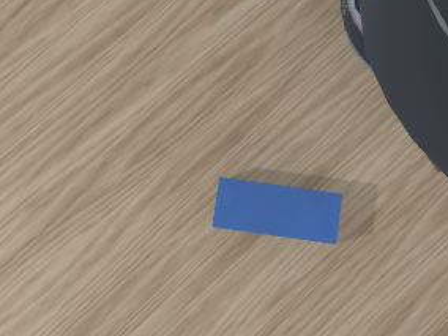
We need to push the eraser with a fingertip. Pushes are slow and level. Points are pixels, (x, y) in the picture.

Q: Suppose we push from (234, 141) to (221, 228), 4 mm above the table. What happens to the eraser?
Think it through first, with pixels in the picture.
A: In the picture, it goes mostly down.
The center of mass is at (277, 210).
The push's line passes left of the center of mass.
Pushing down, left of the center of mass, turns it counterclockwise.
Answer: It slides, and turns counterclockwise by about 45° (seen from above).
